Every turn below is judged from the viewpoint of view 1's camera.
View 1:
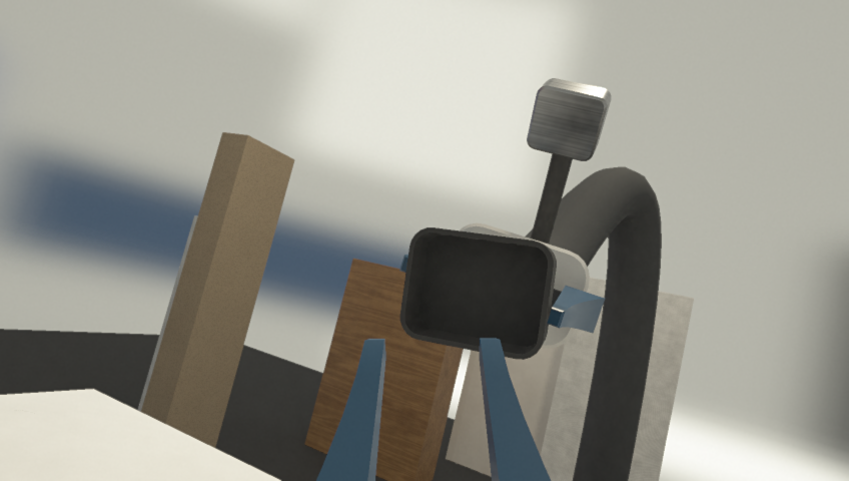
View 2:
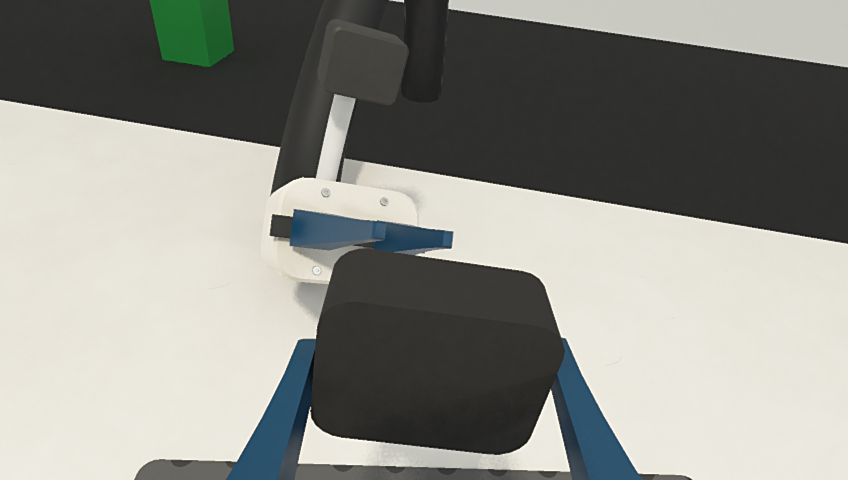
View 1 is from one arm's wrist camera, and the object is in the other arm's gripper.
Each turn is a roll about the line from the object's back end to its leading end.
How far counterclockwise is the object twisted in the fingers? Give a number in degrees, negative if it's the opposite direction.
10

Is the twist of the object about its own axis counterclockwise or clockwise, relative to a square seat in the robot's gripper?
counterclockwise

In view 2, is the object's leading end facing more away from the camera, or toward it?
away
